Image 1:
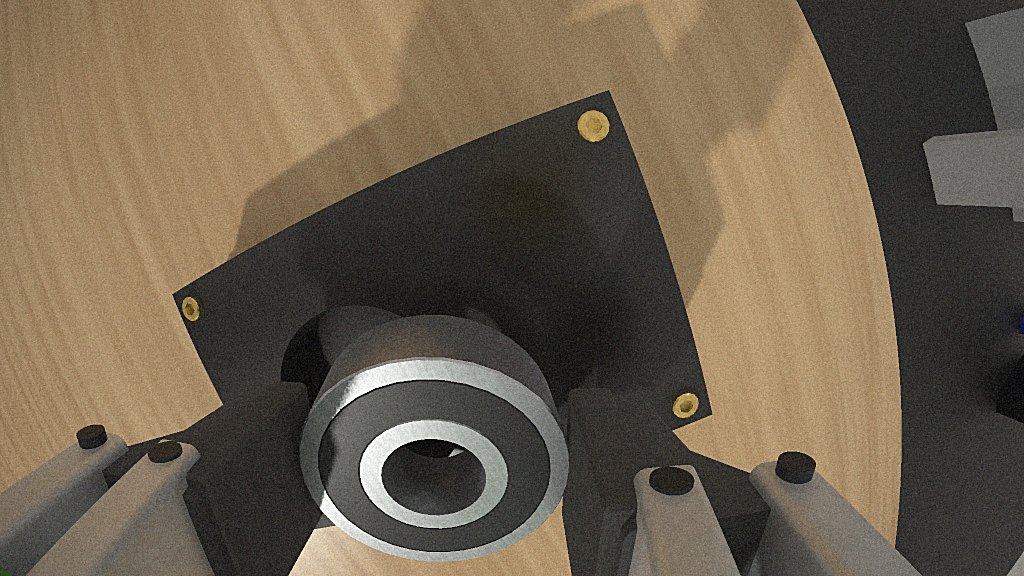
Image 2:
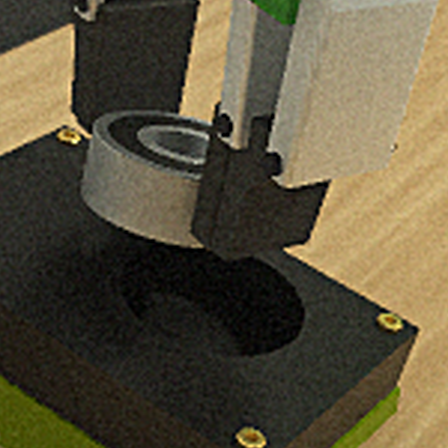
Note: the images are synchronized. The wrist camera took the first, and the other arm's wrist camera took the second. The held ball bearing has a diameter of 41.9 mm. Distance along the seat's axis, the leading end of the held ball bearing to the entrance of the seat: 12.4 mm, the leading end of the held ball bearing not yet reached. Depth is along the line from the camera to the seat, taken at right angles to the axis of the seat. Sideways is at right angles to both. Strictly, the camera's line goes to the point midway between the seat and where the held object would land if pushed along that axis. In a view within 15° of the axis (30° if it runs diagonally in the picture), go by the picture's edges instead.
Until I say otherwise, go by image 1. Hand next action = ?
Tilt the held ball bearing's rear end 11° left, pivoting on its leading end. Move the held ball bearing 13.7 mm left and 11.5 mm to the far side. Then push it straight in.

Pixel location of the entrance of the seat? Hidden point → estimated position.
(366, 402)

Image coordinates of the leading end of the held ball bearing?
(436, 423)

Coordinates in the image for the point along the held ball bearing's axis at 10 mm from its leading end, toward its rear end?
(434, 459)

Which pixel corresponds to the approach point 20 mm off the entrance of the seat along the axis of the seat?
(330, 450)

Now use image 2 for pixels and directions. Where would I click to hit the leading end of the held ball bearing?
(172, 207)

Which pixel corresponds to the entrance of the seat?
(212, 295)

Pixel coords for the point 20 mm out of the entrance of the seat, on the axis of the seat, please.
(233, 221)

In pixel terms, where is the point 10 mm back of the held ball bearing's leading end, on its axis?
(182, 165)

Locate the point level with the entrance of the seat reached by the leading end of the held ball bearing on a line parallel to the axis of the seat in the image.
(161, 252)

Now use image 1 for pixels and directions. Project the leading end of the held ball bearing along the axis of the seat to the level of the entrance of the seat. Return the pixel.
(447, 394)

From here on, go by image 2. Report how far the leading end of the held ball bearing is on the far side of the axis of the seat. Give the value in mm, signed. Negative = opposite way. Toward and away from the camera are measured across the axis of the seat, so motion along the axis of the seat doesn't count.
11.6

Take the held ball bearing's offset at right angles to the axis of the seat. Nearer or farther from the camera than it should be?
farther
